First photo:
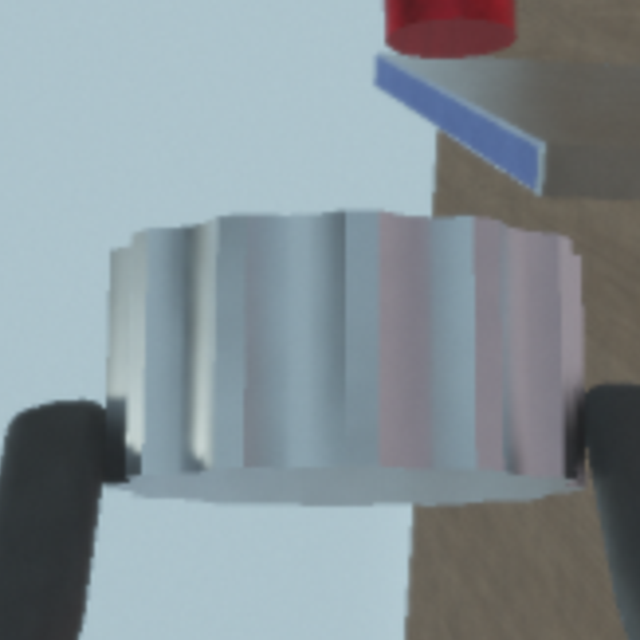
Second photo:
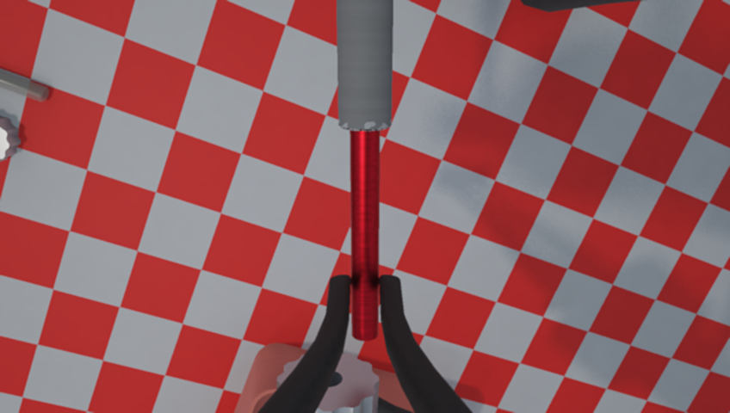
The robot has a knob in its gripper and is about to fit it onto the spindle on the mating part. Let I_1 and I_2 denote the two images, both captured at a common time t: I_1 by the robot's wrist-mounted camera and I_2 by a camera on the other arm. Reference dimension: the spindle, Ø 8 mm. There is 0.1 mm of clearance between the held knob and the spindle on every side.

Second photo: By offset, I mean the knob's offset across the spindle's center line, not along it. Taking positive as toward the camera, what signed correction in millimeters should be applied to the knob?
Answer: -6.3 mm
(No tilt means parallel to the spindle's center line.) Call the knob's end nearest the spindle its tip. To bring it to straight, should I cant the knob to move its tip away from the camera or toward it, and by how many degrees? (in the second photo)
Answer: Tip toward the camera, 2°
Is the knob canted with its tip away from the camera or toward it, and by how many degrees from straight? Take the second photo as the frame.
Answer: Tip away from the camera, 2°
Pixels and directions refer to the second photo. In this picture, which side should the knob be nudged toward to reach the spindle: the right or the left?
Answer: It should be nudged toward the right.
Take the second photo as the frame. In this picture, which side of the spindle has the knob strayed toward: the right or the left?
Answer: It has strayed toward the left.
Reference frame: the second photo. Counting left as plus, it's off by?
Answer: 11.0 mm
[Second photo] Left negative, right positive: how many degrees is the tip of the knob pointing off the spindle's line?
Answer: 2°
